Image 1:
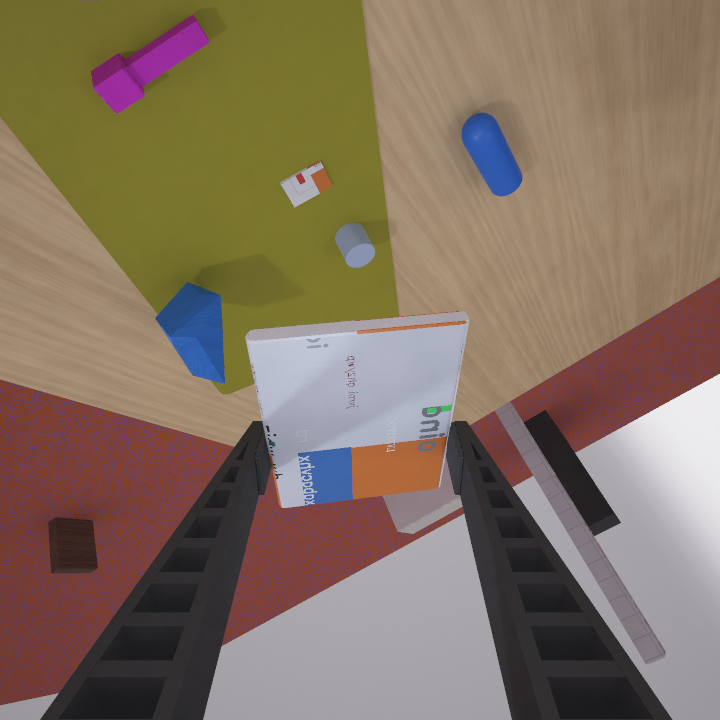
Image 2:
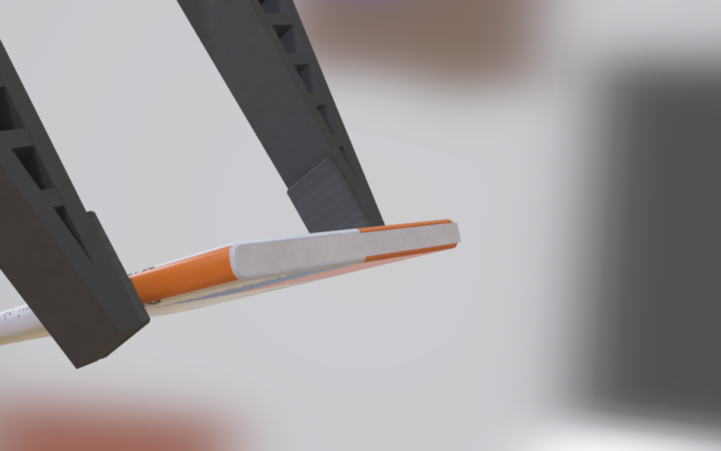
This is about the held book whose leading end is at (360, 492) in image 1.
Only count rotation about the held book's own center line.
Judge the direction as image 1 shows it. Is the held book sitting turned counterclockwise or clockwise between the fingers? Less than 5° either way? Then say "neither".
counterclockwise
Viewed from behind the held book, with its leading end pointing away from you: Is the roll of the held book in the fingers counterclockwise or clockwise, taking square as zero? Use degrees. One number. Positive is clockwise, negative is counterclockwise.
-8
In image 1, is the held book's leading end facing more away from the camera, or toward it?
away
